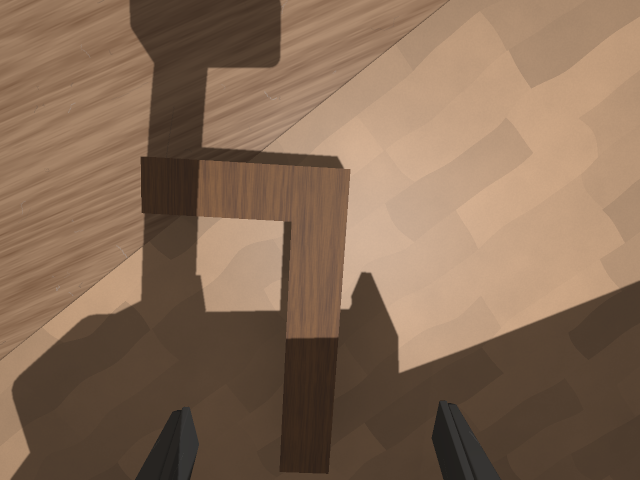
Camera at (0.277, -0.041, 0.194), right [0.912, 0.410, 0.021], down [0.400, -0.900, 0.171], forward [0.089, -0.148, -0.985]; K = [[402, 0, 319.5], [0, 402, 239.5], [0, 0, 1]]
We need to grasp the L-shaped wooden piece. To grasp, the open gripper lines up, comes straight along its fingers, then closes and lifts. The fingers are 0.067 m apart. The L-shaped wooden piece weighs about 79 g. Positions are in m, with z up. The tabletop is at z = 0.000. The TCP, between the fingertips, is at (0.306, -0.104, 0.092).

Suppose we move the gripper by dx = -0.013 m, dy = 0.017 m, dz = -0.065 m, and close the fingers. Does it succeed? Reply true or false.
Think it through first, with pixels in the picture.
Open fingertips: (223, 286) and (379, 283)
Their height above the table: 0.027 m
Way in: clear.
The fingers overlap it by 0.005 m from their tips.
Width at the pads: 0.023 m
Once gripped, the pads press on it about 5° from head-on.
Weight: about 79 g
Center of mass: (286, 280)
The pads can hold that.
Answer: true
